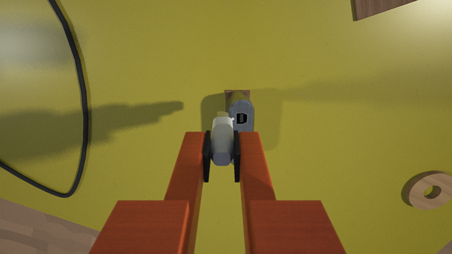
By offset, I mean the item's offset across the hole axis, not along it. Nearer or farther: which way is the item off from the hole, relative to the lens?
Nearer

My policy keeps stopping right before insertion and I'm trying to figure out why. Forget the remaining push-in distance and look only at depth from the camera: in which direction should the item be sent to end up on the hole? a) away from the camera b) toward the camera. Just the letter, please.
a

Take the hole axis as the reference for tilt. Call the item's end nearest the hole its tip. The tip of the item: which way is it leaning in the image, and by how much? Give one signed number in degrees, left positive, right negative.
-5°

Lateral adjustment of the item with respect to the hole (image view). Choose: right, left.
Right

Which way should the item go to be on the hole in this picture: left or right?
right
